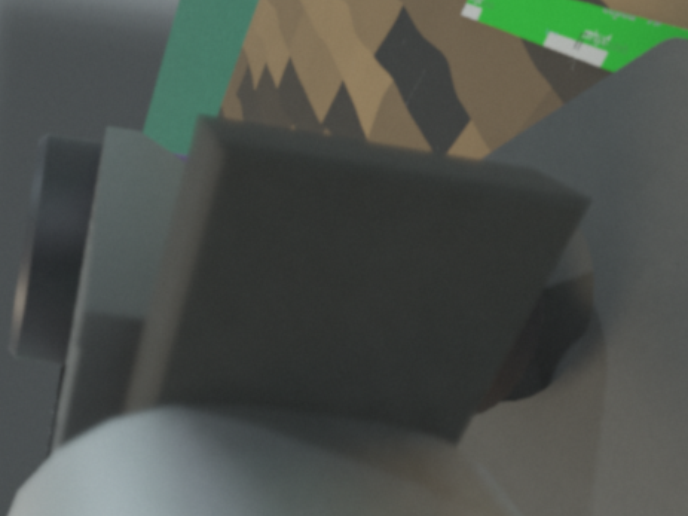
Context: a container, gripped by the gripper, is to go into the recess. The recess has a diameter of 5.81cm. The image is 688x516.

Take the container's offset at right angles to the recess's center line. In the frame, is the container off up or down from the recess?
down
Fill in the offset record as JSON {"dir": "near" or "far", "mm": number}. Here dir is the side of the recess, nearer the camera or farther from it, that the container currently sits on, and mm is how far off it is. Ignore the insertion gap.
{"dir": "near", "mm": 7}
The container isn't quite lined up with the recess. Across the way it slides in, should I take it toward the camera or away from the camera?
away
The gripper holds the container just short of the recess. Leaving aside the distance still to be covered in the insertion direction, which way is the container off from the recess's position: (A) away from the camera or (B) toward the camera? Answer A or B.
B
